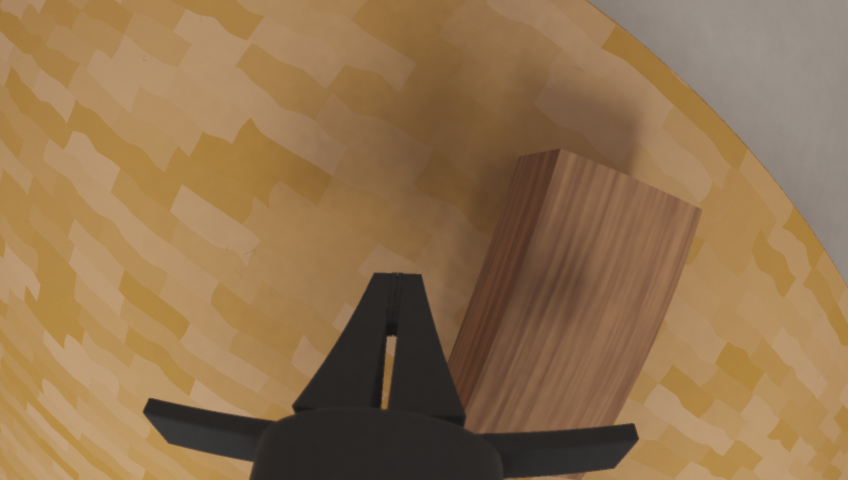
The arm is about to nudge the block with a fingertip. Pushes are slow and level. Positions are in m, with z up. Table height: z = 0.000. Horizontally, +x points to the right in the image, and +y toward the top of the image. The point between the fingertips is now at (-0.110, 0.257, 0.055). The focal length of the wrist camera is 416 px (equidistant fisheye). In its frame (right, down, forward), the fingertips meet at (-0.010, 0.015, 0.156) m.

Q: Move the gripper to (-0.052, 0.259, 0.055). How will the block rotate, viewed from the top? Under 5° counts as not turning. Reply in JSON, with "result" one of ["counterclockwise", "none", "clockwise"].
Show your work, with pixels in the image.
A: The push goes from (397, 279) to (550, 271).
In the image, it goes mostly right.
The center of mass is at (554, 313). Projected to the push's height, it's at (569, 329).
The push's line passes above the center of mass.
Pushing right, above the center of mass, turns it clockwise.
Answer: {"result": "clockwise"}
